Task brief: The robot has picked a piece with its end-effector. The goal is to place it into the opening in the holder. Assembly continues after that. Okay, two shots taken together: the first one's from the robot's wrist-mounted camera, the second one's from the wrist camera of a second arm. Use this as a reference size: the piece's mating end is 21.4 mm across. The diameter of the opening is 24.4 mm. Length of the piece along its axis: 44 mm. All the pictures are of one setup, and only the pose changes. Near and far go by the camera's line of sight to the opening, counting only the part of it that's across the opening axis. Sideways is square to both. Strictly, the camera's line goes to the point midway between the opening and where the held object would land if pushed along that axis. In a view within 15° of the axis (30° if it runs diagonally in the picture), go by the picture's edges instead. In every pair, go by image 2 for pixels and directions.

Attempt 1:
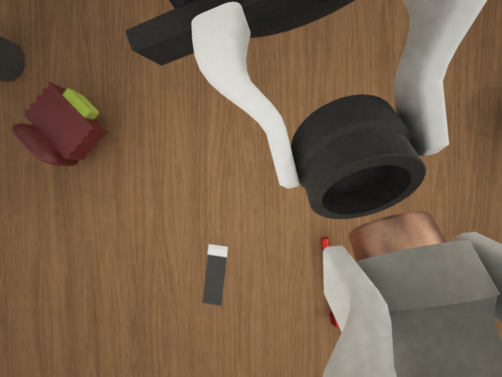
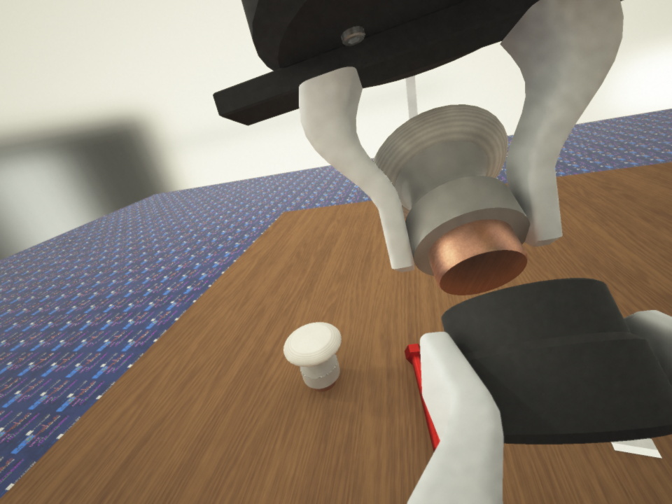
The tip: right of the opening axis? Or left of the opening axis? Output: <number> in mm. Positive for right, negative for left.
-4.6
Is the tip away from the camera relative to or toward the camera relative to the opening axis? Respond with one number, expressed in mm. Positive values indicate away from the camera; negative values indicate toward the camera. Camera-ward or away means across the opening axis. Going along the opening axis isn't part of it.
2.3
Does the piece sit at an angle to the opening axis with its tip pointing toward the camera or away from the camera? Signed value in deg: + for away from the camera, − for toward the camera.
-8
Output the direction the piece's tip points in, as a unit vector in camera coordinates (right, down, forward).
[0.09, 0.80, -0.59]
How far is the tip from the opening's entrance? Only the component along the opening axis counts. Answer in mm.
9.1 mm

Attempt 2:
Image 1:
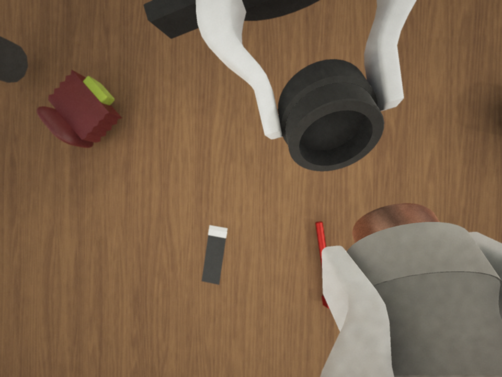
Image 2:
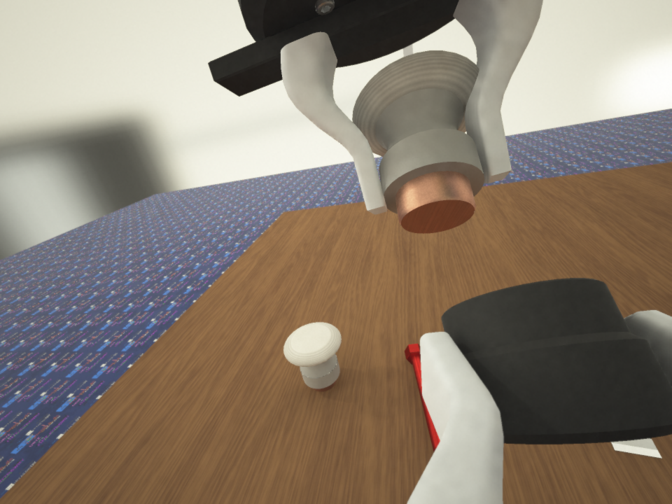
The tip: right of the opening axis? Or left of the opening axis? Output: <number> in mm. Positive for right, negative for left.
-11.2
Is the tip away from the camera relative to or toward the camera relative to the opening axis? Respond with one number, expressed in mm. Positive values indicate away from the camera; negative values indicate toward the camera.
4.9
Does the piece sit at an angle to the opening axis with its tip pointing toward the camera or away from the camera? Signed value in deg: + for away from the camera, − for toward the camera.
3
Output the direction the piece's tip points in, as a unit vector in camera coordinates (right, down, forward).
[0.05, 0.93, -0.37]
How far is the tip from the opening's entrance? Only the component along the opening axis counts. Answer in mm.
29.3 mm
